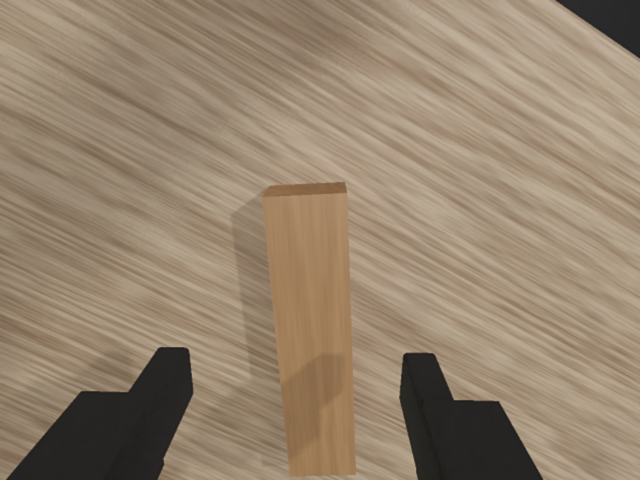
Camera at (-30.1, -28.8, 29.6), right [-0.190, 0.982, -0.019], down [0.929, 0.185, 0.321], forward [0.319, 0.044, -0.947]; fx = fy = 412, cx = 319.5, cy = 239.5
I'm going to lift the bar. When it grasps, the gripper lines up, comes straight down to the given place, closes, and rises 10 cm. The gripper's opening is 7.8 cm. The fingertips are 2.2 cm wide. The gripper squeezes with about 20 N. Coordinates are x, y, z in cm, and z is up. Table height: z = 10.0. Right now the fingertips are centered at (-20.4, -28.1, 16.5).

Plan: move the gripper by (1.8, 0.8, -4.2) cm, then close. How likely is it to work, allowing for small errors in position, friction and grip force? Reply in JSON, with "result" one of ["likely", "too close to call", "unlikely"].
{"result": "too close to call"}

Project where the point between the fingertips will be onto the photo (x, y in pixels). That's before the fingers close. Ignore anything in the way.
(311, 351)
